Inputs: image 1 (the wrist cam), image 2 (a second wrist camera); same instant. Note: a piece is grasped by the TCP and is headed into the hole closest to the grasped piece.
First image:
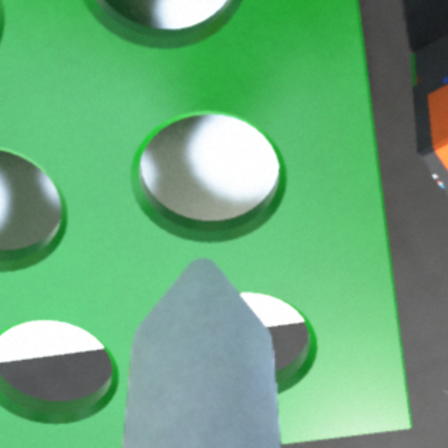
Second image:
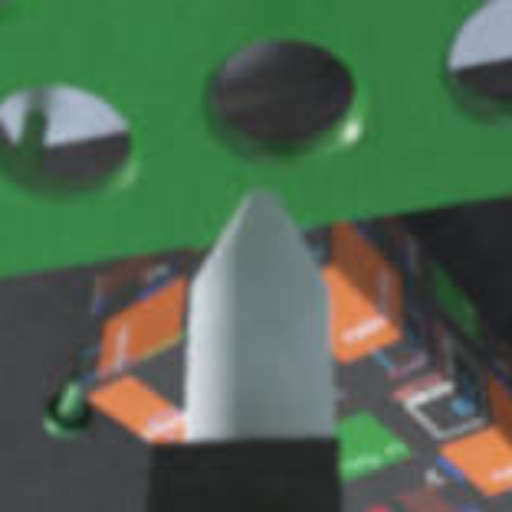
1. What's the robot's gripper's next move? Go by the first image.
Tilt the piece's tail end 2 deg left, pivoting on its leading end. Shift the piece 2.9 mm towards the camera. Then slide it straight in.
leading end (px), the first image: (202,270)
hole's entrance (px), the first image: (208,179)
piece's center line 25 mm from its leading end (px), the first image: (202,413)
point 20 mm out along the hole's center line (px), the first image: (203,264)
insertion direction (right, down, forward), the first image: [0.00, -0.48, 0.88]
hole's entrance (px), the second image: (284,107)
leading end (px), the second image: (262,200)
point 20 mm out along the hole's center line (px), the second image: (284,215)
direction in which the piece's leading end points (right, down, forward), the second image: [0.01, -0.88, 0.47]
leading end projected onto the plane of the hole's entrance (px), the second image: (263,106)
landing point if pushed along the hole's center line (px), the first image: (207,196)
